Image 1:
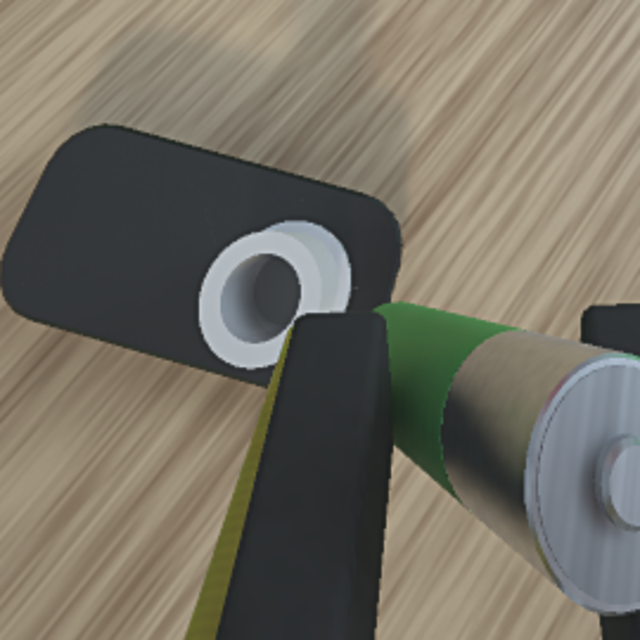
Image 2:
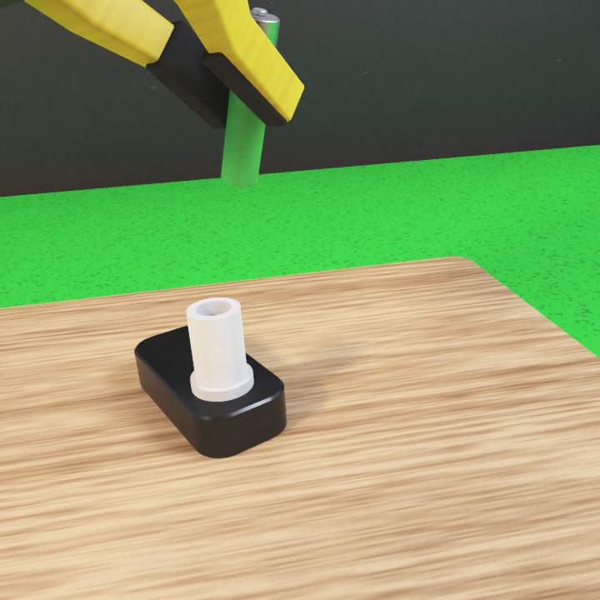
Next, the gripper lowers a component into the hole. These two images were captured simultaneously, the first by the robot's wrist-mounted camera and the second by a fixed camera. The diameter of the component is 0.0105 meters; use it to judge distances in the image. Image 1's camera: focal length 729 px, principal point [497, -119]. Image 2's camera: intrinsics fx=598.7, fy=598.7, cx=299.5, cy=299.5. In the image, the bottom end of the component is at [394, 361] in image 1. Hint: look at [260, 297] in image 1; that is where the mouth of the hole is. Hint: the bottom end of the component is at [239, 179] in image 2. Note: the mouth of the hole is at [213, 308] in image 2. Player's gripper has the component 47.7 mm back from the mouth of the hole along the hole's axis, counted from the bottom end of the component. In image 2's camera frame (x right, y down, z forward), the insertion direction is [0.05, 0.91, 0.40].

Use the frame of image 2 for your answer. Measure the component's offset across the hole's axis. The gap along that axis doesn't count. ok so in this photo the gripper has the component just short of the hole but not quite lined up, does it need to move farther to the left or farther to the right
farther to the left
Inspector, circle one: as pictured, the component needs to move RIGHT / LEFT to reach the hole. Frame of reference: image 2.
Left
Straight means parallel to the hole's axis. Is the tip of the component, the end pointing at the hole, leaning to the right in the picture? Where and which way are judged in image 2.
No
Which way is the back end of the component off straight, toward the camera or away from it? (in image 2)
Toward the camera, by 13°.
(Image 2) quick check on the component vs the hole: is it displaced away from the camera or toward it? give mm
toward the camera, 19.1 mm
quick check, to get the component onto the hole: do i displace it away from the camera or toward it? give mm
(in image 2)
away from the camera, 19.1 mm
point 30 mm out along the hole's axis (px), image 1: [211, 315]
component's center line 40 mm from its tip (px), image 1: [585, 458]
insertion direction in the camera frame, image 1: [-0.09, 0.44, 0.89]
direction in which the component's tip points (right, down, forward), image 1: [-0.38, 0.41, 0.83]
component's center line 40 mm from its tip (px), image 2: [257, 32]
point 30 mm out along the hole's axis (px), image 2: [202, 224]
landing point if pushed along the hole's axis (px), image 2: [253, 328]
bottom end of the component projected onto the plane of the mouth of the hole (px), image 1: [404, 315]
